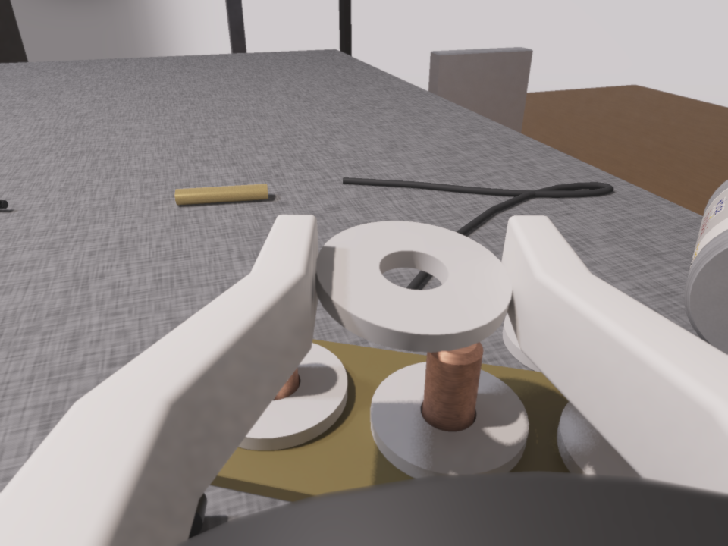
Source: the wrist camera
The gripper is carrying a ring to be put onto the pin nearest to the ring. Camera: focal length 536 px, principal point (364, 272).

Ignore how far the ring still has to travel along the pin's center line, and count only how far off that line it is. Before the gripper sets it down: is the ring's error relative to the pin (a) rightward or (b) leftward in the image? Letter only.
b
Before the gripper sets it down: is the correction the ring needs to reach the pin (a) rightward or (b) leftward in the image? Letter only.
a
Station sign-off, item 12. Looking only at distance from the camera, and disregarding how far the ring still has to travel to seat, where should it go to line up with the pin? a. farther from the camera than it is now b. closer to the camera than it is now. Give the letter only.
a
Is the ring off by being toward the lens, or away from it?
Toward the lens, 9.0 mm.
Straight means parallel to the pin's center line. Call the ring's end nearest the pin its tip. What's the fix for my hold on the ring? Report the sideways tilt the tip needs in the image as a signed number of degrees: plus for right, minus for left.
6°
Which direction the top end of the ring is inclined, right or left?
It is inclined to the right.
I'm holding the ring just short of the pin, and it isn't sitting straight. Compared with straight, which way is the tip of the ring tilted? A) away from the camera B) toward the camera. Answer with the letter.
A
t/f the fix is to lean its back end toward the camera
false
